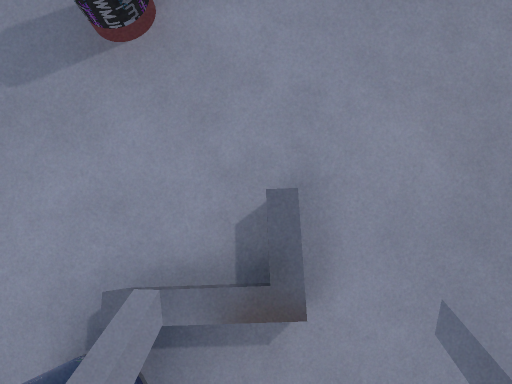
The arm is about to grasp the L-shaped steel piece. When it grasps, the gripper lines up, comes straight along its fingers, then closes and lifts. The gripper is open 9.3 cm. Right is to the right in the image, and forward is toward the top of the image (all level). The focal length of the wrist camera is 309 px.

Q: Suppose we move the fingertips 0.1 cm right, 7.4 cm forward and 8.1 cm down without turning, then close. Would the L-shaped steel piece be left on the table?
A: Yes

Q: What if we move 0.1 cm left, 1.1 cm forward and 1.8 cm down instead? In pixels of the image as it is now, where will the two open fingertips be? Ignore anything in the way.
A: (176, 273) and (408, 280)

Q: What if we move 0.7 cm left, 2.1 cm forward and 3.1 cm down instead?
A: (172, 249) and (378, 254)

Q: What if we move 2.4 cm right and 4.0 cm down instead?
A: (240, 296) and (444, 302)

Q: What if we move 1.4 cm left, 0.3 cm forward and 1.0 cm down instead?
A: (133, 293) and (381, 301)

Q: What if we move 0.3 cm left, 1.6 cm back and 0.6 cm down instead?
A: (155, 352) and (425, 363)
